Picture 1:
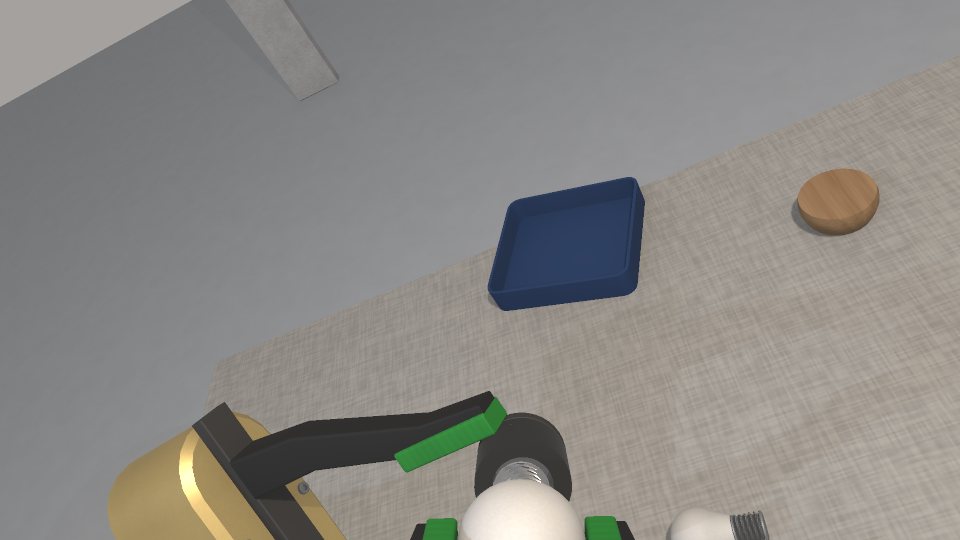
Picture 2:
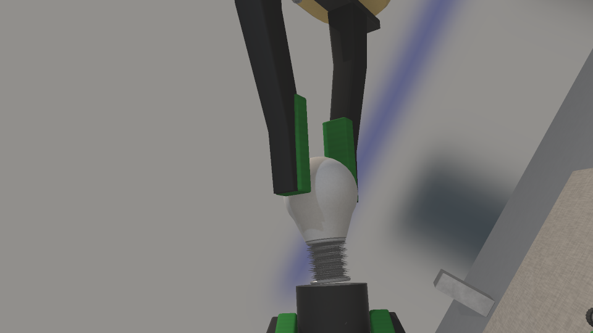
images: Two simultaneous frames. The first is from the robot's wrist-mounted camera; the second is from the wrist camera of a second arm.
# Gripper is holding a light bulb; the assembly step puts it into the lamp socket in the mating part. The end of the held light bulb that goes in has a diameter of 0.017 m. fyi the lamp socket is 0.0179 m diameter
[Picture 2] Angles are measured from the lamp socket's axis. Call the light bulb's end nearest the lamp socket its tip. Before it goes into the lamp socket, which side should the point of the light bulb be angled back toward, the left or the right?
It should be angled back toward the left.
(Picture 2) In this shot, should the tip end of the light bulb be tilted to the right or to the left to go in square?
It should be tilted to the left.
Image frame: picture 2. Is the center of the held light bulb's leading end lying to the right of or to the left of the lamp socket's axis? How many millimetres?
0 mm
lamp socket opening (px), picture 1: [523, 486]
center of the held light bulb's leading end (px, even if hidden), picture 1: [521, 487]
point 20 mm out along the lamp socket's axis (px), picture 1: [524, 519]
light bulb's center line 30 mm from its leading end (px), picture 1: [521, 534]
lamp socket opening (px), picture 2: [331, 284]
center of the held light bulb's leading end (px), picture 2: [330, 282]
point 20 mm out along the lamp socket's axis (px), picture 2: [328, 234]
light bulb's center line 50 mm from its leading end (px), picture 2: [316, 162]
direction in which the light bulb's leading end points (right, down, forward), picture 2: [0.10, 0.97, -0.24]
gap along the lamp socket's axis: 1 mm
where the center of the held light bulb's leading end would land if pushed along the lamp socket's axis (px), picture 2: [330, 284]
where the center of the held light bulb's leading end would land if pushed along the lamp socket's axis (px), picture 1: [521, 486]
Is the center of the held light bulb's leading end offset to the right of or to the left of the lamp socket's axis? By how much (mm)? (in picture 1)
0 mm
